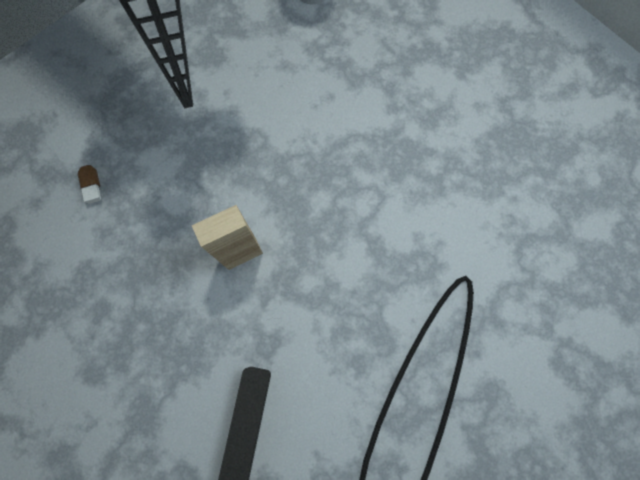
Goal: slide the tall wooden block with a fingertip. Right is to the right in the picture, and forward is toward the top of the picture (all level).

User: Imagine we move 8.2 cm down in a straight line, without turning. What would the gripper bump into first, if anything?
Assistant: Nothing
